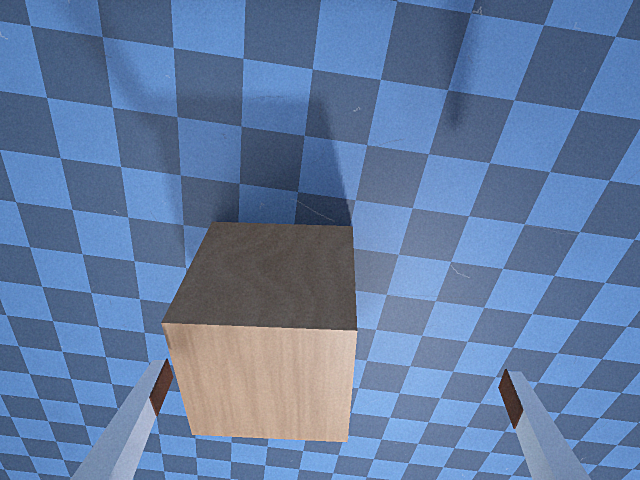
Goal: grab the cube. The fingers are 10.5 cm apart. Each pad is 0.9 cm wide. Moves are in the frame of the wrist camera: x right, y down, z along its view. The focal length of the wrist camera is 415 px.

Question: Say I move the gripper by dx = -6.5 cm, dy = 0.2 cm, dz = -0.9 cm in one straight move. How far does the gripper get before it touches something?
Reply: All the way

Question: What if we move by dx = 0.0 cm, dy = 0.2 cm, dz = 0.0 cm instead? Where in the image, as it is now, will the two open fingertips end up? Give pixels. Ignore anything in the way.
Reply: (170, 373) and (501, 383)

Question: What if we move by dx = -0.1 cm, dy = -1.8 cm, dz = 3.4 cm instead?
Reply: (199, 298) and (461, 304)

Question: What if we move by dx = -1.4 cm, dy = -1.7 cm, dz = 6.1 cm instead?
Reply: (187, 292) and (413, 297)

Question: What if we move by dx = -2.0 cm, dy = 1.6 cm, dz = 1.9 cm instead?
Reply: (135, 397) and (423, 406)

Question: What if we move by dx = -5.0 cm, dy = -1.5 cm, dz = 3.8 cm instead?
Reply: (84, 304) and (337, 311)

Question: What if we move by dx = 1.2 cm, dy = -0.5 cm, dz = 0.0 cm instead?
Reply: (208, 352) and (540, 362)

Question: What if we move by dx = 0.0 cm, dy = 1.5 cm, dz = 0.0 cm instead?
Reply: (170, 414) and (500, 426)
